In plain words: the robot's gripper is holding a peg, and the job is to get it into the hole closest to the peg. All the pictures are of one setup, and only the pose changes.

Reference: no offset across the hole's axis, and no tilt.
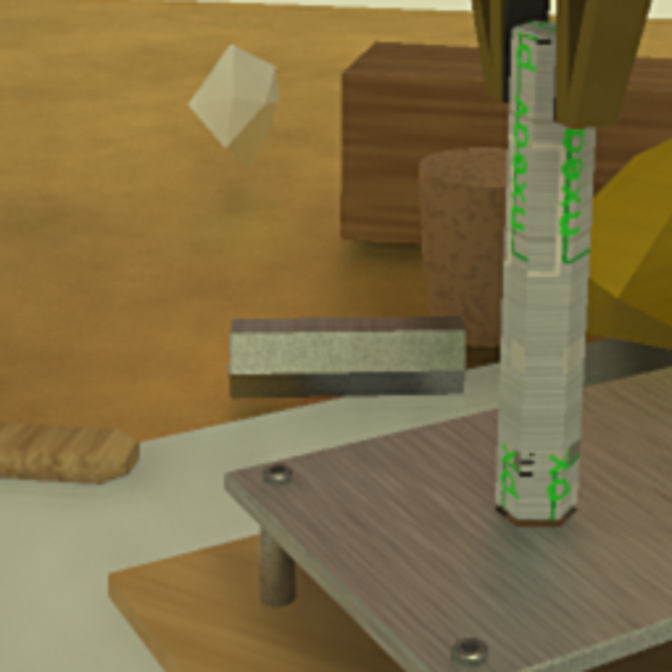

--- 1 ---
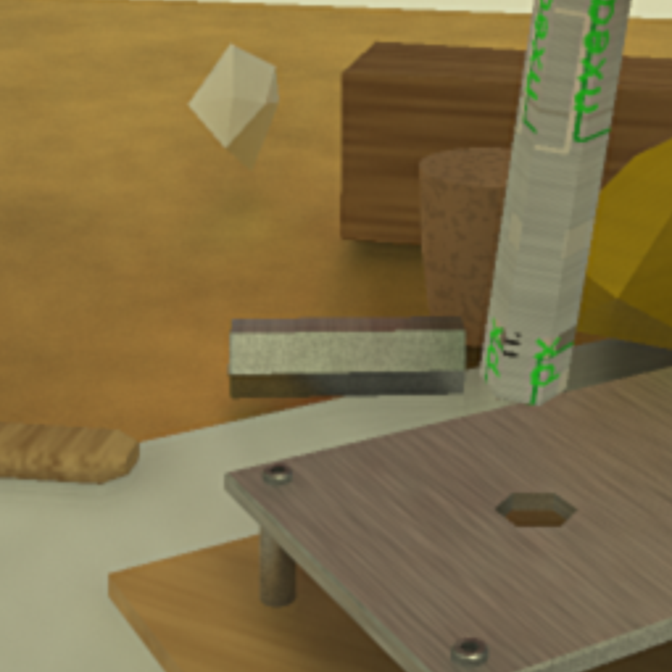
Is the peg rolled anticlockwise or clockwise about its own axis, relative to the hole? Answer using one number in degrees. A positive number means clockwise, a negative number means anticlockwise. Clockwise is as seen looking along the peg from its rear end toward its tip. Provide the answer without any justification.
9
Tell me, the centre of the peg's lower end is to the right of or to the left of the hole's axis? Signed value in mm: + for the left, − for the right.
2
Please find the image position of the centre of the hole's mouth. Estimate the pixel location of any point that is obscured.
[536, 509]

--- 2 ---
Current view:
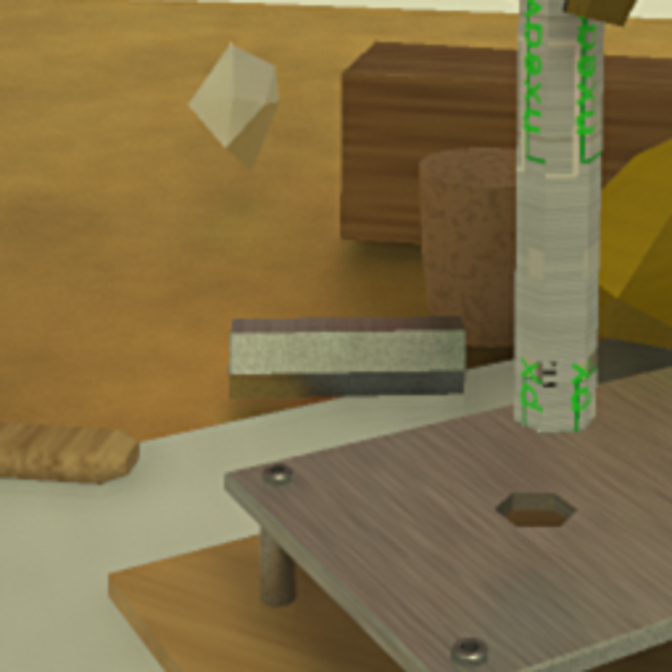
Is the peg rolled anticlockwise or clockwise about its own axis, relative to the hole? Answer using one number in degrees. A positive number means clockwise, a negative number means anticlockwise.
-8
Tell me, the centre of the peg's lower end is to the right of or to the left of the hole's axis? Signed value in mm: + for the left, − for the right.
-2
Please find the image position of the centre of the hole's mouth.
[536, 509]

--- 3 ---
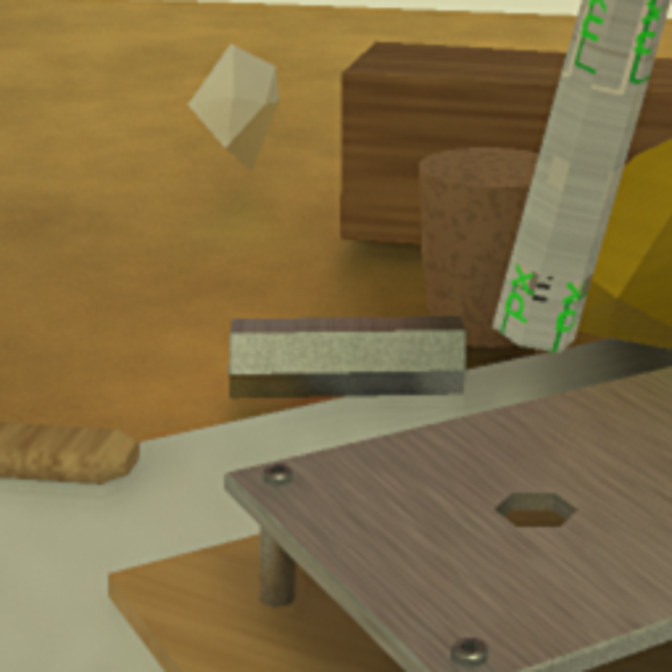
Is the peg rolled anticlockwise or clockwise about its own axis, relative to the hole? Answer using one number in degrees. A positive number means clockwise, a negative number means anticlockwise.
-8
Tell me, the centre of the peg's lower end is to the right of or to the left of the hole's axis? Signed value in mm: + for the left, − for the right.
1
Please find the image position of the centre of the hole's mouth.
[536, 509]

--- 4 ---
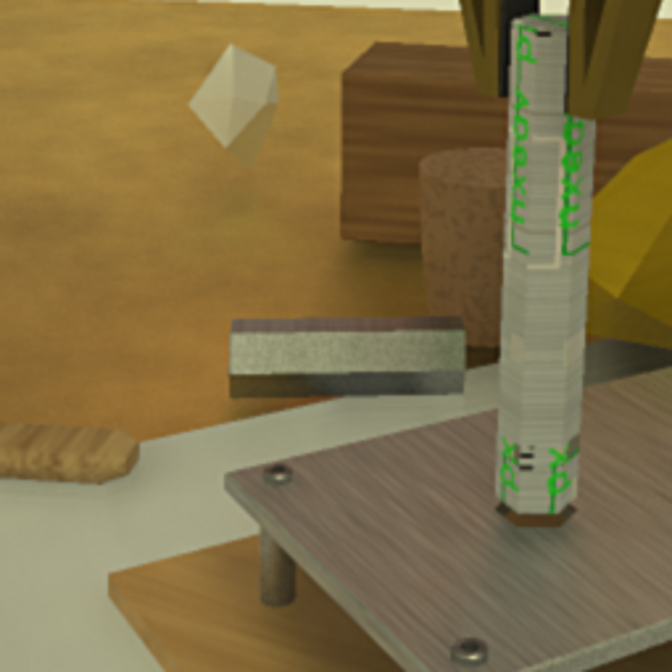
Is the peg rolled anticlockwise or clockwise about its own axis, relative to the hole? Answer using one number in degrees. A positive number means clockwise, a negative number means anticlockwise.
0
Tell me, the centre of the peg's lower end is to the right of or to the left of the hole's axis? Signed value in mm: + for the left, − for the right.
0
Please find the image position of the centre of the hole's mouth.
[536, 509]

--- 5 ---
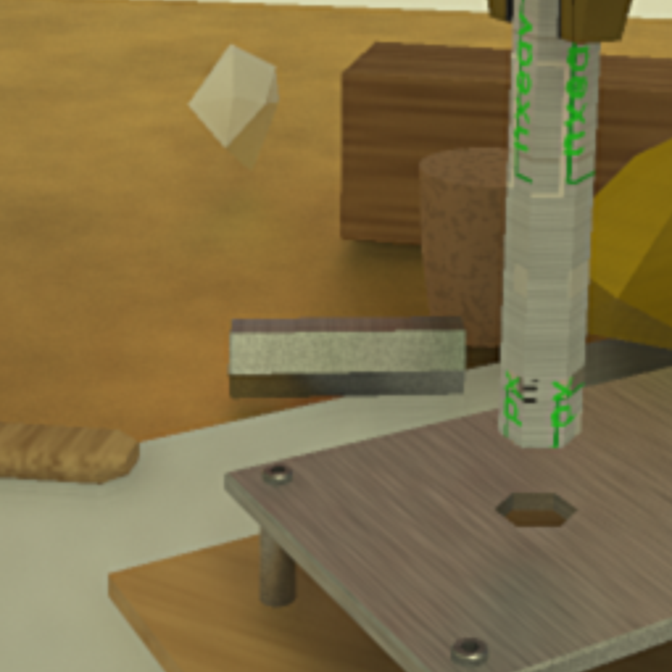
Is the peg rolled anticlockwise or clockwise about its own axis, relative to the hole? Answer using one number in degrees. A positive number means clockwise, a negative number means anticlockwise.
0
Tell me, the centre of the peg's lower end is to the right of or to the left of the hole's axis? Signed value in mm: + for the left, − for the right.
0
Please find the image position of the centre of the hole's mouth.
[536, 509]

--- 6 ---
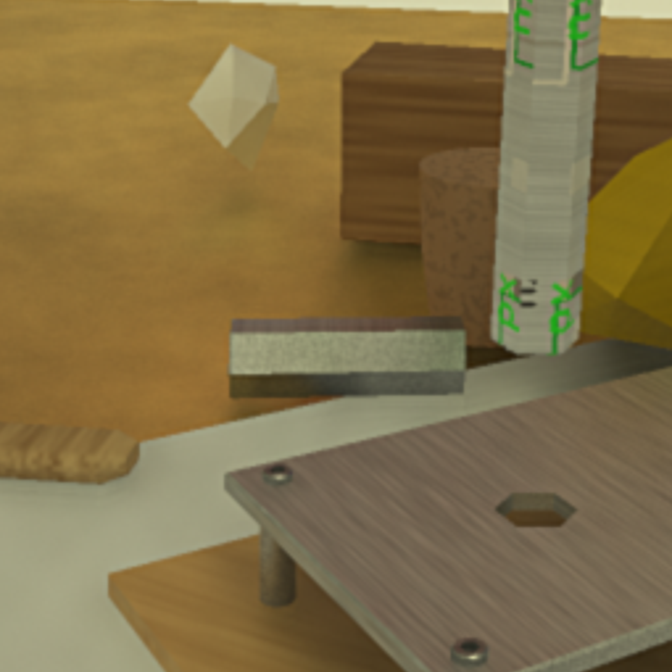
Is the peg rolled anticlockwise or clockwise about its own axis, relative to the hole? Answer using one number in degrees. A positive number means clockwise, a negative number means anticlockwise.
-3
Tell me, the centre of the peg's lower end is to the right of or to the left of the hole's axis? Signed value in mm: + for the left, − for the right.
1
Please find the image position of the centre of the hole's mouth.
[536, 509]
